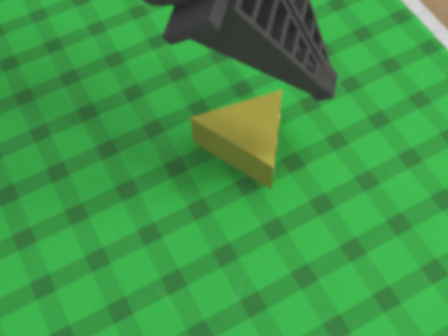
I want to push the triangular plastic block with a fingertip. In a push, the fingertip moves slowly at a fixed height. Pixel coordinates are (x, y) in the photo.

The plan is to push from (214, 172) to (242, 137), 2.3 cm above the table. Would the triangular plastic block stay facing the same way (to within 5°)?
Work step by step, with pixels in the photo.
In the photo, it goes mostly up.
The center of mass is at (248, 136). Projected to the push's height, it's at (248, 129).
The push's line passes through the center of mass.
Pushing up, through the center of mass, slides it with almost no turn.
Answer: Yes.
